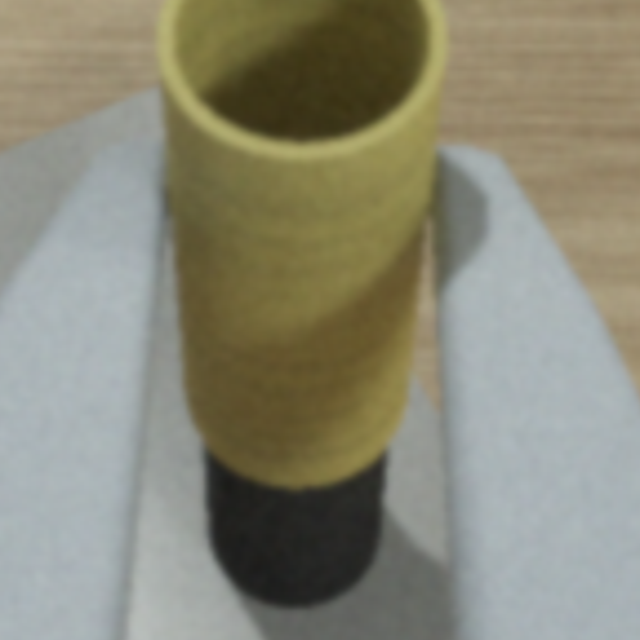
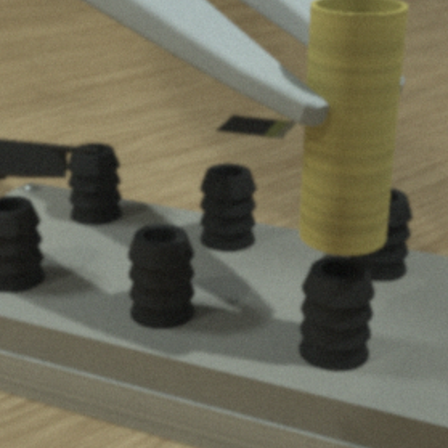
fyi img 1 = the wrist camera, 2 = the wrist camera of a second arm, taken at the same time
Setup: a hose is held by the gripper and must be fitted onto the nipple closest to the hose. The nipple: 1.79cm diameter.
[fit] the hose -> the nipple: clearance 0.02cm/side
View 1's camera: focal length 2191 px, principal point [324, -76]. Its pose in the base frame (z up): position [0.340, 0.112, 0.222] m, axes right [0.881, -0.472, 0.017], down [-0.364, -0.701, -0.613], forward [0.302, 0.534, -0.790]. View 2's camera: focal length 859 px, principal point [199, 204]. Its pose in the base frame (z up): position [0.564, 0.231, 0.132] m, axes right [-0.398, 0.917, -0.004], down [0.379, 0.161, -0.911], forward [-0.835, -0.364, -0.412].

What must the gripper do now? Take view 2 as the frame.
It's lined up and straight, so push it straight on.
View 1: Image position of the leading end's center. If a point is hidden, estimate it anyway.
[296, 381]
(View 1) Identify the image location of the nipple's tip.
[296, 424]
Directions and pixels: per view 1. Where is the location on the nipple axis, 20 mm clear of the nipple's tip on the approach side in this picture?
[297, 324]
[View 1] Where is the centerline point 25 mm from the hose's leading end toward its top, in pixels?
[298, 244]
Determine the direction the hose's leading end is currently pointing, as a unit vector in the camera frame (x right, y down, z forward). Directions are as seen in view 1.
[-0.02, 0.61, 0.79]
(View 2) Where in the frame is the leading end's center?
[342, 236]
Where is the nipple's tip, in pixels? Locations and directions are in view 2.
[339, 269]
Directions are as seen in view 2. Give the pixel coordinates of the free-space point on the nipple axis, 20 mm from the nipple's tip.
[345, 193]
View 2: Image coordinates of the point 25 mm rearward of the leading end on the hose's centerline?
[349, 137]
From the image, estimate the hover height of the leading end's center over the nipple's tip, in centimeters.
0.90
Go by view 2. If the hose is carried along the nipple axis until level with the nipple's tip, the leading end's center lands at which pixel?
[339, 269]
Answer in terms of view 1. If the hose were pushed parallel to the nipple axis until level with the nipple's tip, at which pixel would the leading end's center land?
[296, 424]
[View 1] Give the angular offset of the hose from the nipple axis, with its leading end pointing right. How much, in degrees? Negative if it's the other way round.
0
